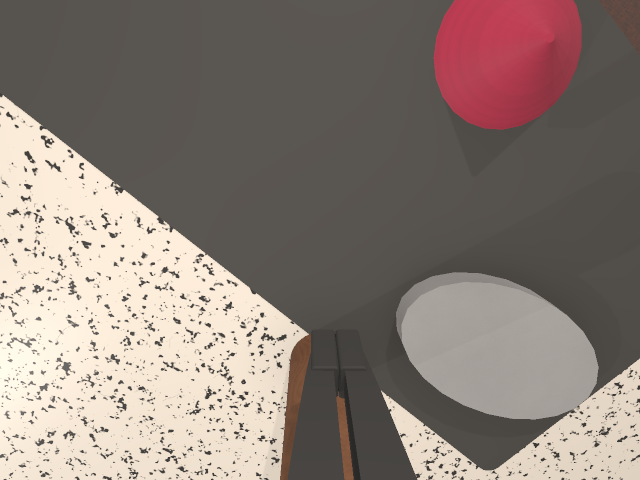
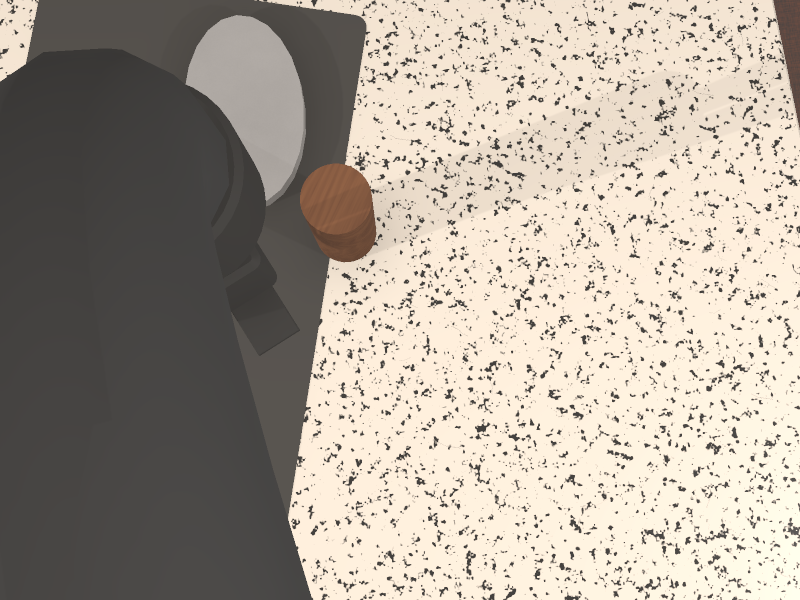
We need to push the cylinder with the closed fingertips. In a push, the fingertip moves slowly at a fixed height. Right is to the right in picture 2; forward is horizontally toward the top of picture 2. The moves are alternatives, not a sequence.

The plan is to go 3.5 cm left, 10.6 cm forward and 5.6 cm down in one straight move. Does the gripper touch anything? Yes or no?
No

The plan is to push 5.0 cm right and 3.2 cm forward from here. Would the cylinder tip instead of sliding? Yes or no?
Yes

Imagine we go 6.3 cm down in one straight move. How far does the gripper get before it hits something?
All the way
